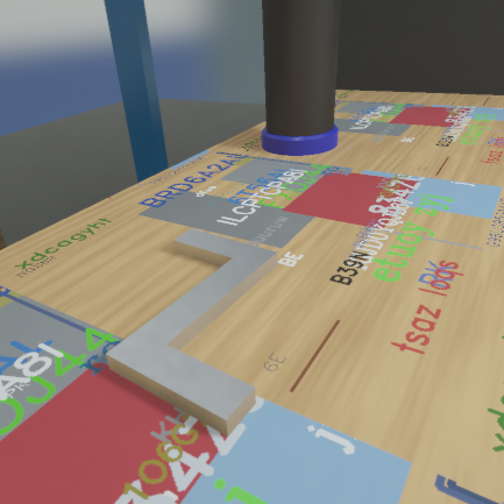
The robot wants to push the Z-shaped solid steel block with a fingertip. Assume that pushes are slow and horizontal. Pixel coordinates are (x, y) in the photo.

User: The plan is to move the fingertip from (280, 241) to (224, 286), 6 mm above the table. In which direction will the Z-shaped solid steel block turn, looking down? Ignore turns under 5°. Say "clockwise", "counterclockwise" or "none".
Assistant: none
